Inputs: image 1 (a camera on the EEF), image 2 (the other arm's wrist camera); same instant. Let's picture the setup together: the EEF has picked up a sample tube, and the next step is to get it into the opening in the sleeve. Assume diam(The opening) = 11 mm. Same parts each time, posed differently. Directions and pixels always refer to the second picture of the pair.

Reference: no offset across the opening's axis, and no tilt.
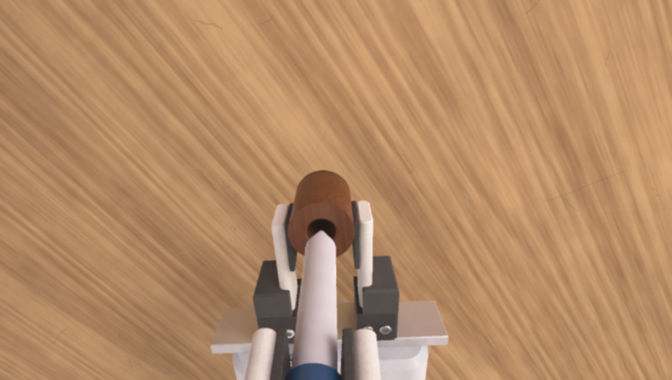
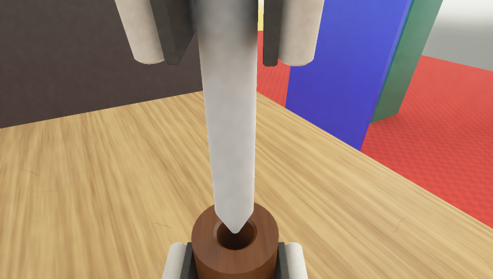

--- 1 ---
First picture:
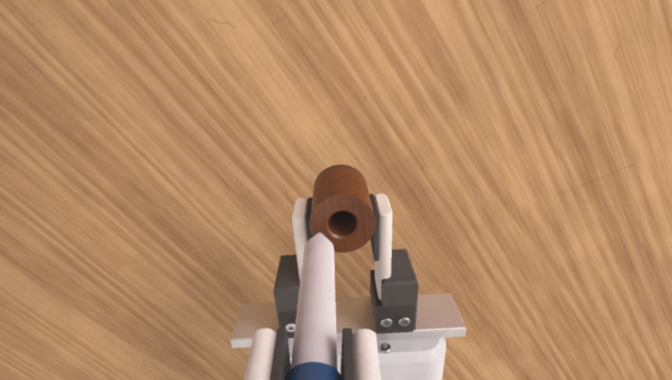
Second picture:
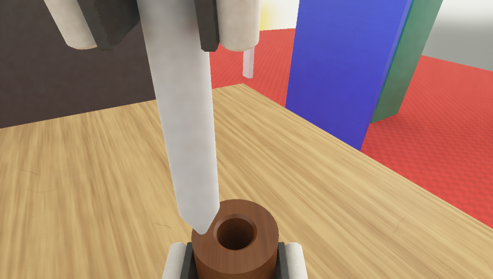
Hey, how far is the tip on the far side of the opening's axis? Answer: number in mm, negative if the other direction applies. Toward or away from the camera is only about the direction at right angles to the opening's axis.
-0.8

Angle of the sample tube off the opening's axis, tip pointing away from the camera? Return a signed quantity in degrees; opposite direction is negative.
-1

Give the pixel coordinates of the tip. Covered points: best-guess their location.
(202, 230)

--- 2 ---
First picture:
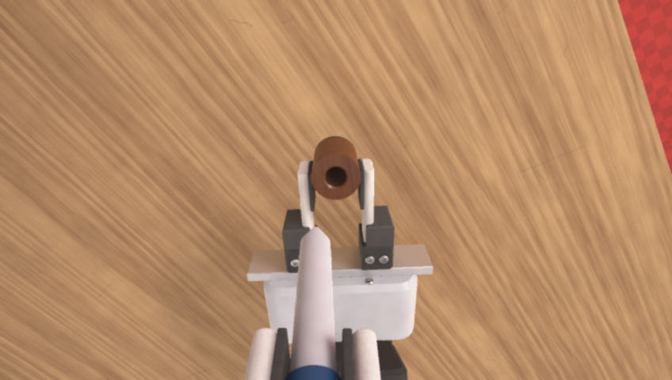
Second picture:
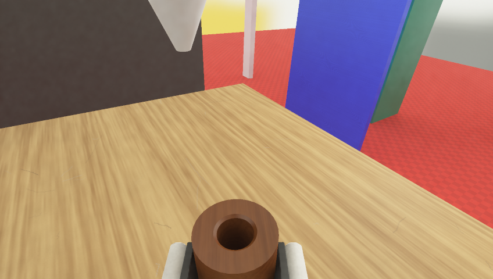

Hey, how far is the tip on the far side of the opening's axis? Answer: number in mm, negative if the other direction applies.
1.4

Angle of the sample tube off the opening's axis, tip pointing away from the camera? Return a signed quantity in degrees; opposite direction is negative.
2

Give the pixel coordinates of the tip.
(183, 49)
